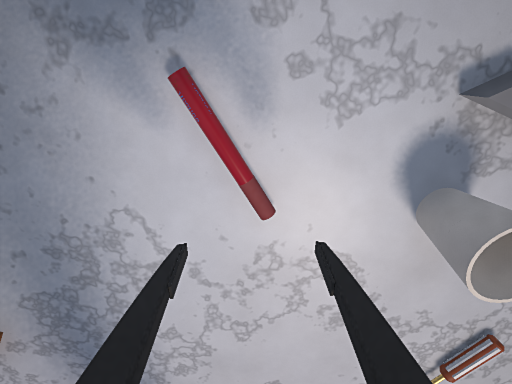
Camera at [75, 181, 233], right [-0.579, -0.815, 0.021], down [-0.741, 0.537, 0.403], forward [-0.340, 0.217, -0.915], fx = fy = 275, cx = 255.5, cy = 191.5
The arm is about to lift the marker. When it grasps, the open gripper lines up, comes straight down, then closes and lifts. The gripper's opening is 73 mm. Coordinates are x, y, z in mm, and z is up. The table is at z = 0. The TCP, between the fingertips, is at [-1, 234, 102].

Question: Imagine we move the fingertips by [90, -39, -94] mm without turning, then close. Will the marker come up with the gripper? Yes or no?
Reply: No

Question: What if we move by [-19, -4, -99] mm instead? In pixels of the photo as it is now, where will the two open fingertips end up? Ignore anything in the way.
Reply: [227, 196] and [306, 195]

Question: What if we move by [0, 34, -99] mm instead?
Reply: [181, 203] and [260, 202]
